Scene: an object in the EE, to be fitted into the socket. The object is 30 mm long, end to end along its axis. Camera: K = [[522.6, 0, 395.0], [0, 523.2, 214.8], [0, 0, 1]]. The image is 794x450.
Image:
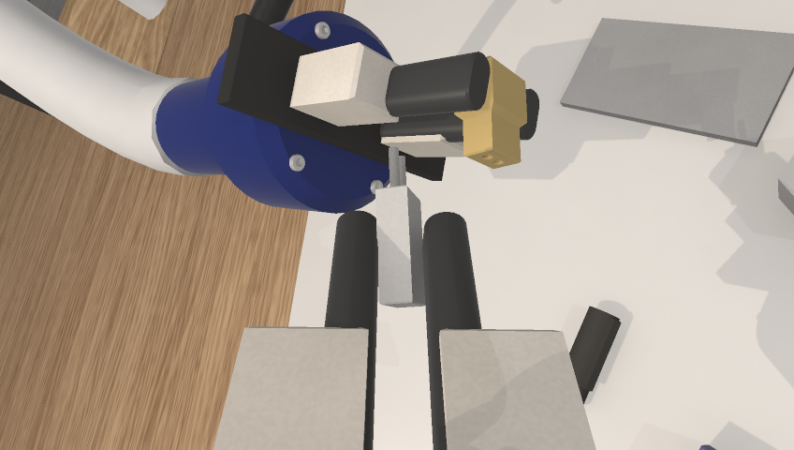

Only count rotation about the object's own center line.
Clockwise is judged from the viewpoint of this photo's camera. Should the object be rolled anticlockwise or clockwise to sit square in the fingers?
clockwise
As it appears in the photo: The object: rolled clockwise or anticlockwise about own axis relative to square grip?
anticlockwise
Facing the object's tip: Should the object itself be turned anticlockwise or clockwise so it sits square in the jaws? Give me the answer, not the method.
anticlockwise
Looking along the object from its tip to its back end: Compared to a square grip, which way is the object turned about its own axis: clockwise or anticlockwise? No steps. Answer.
clockwise
